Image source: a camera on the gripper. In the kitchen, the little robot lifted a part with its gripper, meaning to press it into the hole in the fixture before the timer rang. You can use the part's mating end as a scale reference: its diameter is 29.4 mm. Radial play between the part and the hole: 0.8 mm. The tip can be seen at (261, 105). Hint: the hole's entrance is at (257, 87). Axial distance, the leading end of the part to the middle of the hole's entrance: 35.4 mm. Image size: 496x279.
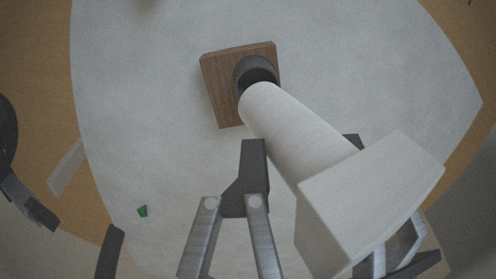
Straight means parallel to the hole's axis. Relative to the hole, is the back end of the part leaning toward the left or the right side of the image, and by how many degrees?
Toward the right side, 18 degrees

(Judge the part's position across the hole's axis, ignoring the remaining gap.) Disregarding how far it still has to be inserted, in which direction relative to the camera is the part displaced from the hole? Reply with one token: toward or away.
toward

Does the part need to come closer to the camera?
No.

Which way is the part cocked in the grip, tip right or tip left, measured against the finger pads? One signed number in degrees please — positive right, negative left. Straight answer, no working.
-18

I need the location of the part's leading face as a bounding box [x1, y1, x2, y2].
[238, 81, 282, 126]

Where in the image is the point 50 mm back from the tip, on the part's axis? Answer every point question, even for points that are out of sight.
(310, 156)

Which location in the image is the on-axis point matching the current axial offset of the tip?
(262, 109)

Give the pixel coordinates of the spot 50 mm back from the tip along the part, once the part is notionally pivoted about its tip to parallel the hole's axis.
(274, 163)

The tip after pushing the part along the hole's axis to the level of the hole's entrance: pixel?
(256, 84)
